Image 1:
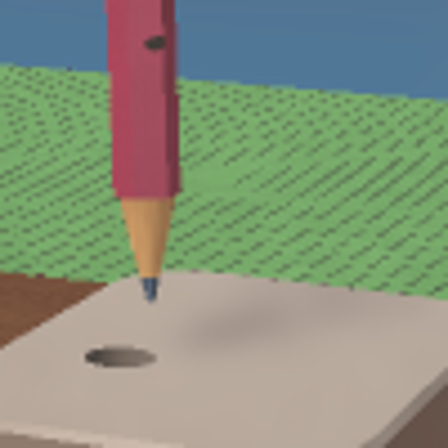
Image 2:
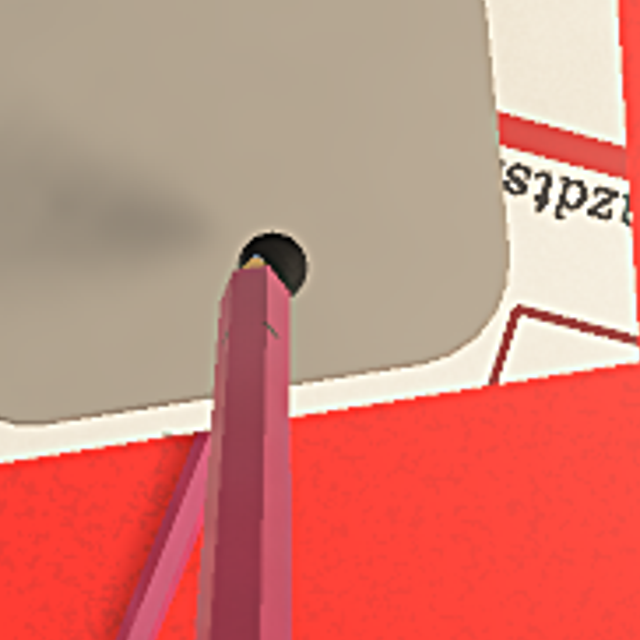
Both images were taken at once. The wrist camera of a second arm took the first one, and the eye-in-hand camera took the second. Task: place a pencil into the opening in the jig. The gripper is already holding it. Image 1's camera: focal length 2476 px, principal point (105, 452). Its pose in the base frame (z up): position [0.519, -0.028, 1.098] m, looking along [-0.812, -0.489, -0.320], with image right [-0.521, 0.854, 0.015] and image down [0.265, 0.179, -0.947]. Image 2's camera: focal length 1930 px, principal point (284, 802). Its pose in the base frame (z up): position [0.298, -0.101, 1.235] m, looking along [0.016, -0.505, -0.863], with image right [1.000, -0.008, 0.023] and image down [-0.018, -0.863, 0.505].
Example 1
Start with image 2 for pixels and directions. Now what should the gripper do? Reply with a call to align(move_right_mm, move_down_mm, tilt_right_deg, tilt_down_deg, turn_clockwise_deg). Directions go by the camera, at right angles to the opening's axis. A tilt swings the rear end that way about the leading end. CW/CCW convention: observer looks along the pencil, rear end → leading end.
align(1.8, 2.6, 1, -4, 0)
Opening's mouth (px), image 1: (120, 357)
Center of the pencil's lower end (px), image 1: (151, 302)
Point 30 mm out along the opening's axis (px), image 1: (125, 77)
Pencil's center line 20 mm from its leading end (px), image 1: (144, 113)
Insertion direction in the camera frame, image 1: [-0.01, 0.95, 0.32]
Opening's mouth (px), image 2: (272, 268)
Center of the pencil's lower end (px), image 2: (256, 258)
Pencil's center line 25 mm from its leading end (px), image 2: (253, 348)
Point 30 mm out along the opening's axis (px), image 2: (277, 351)
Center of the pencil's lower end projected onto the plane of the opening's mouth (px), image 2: (255, 243)
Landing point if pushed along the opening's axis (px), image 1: (149, 357)
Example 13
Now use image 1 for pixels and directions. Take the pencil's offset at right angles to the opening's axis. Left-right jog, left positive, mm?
3.2 mm
